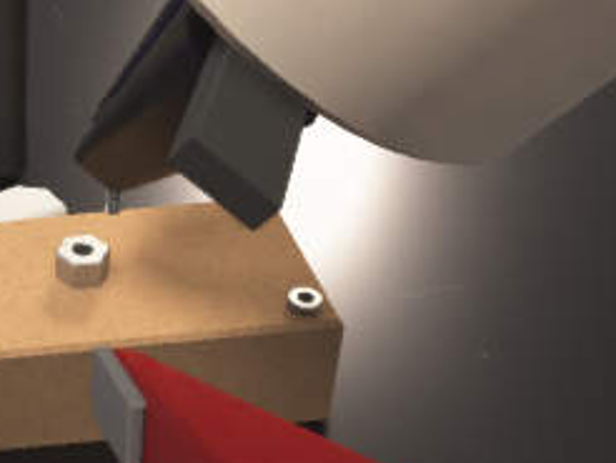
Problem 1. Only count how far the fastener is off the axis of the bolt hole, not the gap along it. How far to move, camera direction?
1.4 mm toward the camera.
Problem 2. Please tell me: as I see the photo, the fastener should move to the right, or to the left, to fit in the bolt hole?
To the left
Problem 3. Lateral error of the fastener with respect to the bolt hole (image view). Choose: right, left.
Right
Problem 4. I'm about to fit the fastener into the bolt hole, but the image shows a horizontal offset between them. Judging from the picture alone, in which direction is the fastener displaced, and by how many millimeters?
Right, 5.4 mm.
